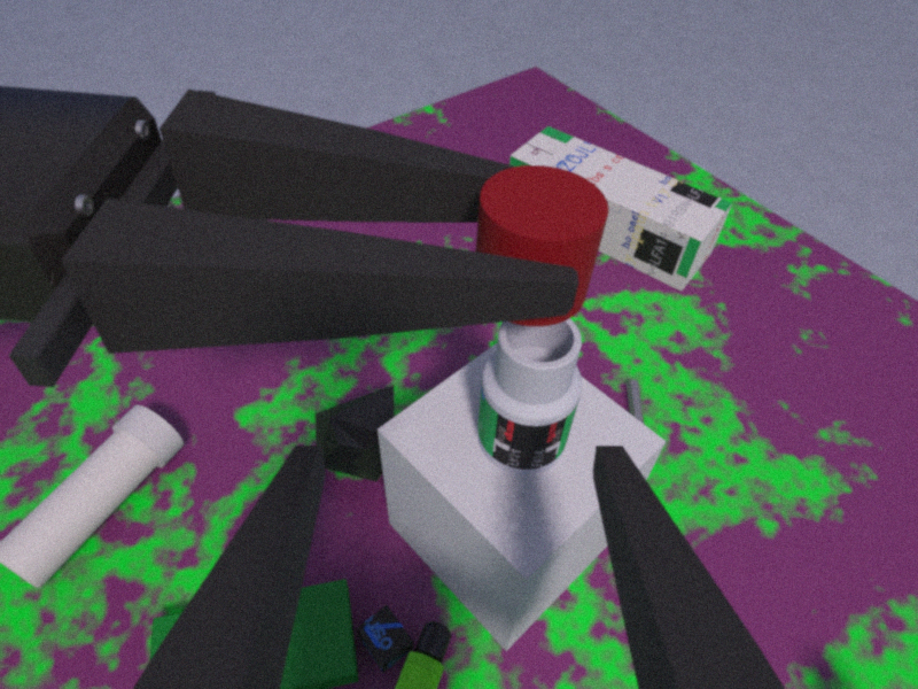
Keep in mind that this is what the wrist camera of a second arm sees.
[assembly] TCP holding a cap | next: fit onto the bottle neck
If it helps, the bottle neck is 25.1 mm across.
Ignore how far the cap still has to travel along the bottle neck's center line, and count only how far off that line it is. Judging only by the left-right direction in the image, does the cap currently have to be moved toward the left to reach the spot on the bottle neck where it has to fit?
No

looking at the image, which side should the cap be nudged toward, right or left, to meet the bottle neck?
right

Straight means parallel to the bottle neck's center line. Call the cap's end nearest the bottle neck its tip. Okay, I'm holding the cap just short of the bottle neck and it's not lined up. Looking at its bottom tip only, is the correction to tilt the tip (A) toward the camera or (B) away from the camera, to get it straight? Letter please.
B

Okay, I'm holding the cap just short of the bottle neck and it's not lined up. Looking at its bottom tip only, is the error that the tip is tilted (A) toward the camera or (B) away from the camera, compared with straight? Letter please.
A

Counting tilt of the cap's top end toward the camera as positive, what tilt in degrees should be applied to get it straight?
3°
